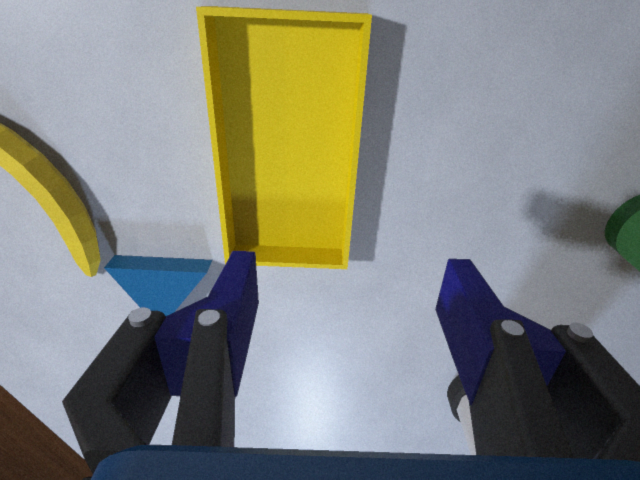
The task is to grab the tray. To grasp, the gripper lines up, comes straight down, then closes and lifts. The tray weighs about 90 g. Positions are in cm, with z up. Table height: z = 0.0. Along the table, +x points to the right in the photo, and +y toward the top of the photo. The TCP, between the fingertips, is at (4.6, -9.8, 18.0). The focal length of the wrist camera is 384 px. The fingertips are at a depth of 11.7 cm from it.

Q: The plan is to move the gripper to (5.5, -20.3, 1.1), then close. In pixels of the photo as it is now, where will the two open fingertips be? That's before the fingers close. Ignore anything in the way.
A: (309, 254) and (377, 256)

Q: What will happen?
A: A finger hits the tray on the way in.
